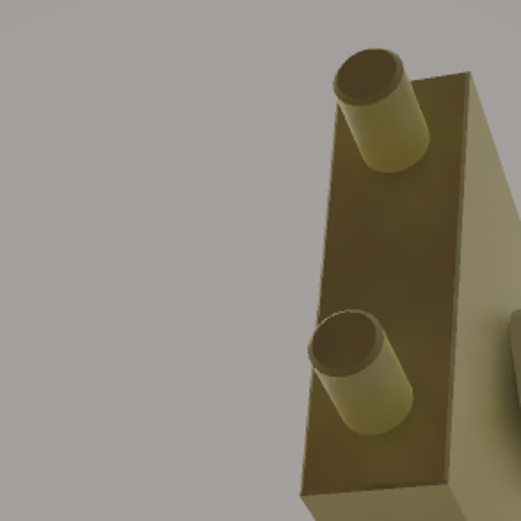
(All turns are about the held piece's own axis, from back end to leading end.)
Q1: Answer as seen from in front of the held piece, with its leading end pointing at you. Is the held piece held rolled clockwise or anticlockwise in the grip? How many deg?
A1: 7° clockwise
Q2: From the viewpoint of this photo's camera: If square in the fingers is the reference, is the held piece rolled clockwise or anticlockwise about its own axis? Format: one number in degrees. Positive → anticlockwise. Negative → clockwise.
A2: -7
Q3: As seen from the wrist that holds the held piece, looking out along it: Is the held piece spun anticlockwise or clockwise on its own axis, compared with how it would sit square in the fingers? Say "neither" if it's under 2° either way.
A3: anticlockwise
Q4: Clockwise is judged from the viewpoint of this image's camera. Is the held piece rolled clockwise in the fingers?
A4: yes
